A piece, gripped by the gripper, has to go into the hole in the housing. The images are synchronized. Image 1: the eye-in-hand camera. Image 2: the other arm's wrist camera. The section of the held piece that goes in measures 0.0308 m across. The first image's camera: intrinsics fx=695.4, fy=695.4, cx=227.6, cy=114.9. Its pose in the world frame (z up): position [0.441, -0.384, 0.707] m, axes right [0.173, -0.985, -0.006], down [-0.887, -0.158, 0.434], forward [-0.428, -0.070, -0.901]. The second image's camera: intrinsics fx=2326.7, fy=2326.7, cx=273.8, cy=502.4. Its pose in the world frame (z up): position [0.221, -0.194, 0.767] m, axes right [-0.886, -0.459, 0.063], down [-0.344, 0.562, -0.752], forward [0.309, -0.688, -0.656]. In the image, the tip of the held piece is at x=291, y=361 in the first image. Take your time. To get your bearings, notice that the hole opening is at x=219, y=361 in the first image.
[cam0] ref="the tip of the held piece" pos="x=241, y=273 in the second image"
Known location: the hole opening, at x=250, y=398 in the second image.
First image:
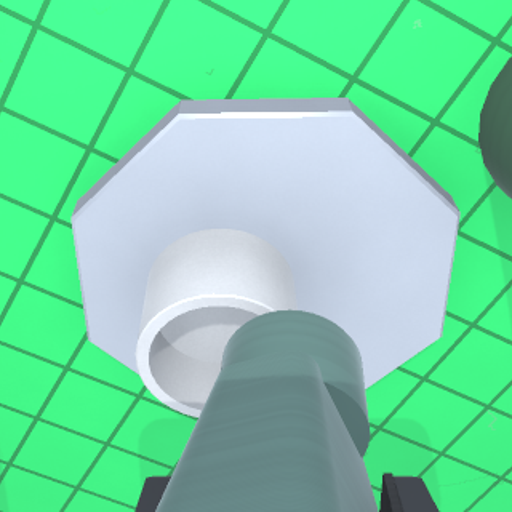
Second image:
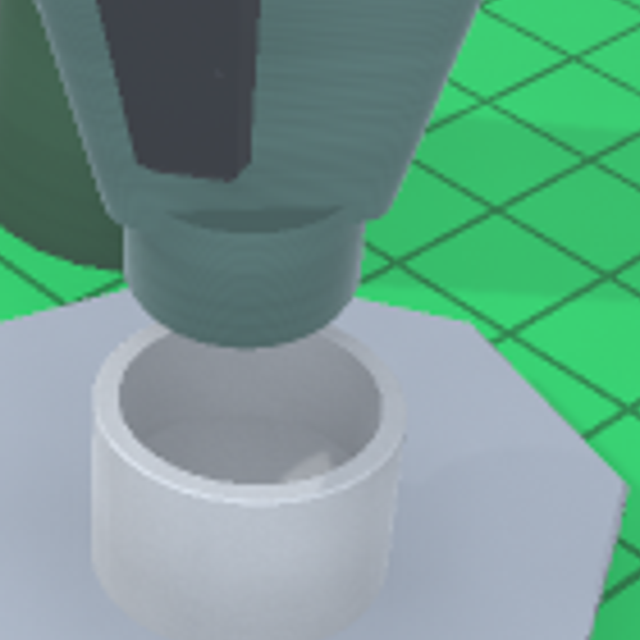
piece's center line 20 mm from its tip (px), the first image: x=291, y=437
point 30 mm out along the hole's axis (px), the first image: x=216, y=476
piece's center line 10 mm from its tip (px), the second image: x=244, y=212
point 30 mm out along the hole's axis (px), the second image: x=265, y=199
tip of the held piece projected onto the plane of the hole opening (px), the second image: x=239, y=314
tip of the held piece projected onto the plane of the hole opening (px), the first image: x=289, y=339
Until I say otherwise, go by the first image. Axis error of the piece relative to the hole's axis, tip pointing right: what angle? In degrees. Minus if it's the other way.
5
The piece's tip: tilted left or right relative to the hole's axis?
right
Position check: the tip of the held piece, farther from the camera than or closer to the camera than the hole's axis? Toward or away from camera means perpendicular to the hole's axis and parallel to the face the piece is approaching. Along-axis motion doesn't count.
closer
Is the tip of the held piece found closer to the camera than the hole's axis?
yes
